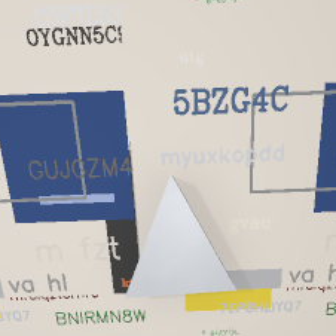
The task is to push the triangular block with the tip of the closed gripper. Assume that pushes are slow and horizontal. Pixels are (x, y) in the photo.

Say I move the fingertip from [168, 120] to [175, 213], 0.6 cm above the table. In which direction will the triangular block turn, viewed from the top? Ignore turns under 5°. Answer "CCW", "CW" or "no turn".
no turn
